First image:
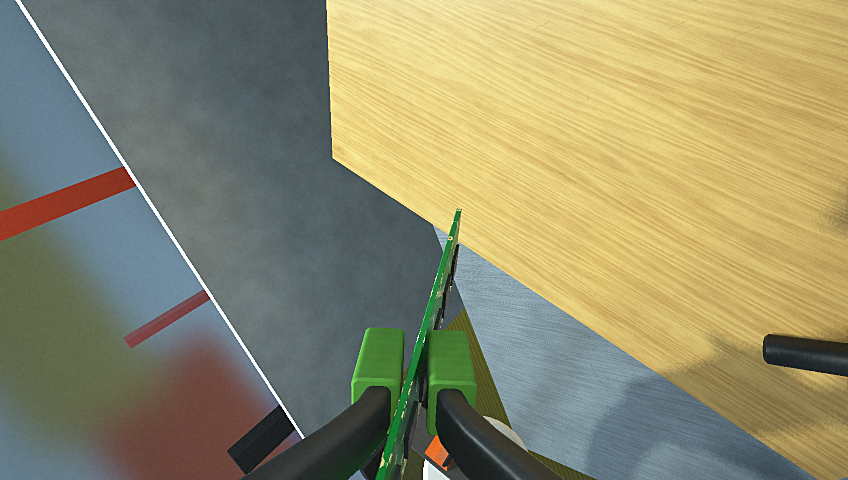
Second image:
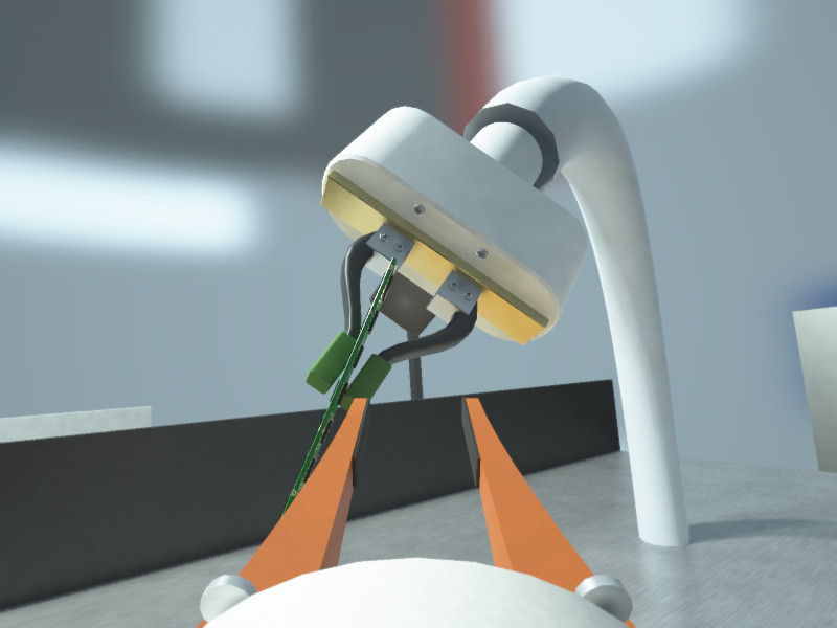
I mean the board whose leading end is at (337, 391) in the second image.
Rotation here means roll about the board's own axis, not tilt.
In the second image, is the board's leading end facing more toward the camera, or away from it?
toward
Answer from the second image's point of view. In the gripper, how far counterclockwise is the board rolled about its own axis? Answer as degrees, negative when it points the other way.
12
